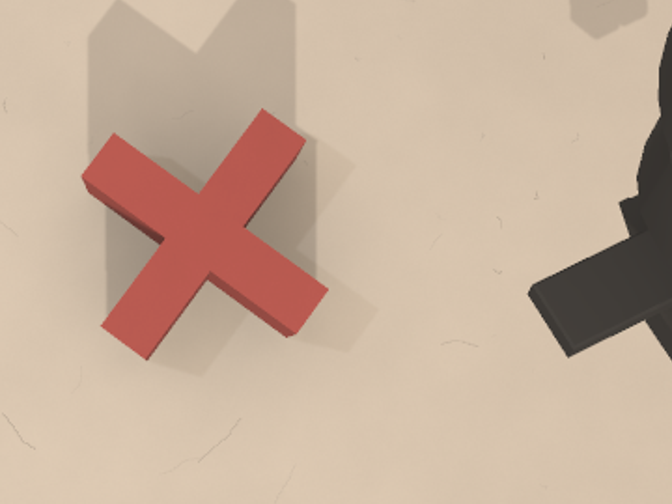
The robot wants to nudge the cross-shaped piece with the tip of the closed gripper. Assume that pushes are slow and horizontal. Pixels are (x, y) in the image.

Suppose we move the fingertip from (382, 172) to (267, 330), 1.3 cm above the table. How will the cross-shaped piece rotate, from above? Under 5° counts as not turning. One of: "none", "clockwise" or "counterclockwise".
clockwise
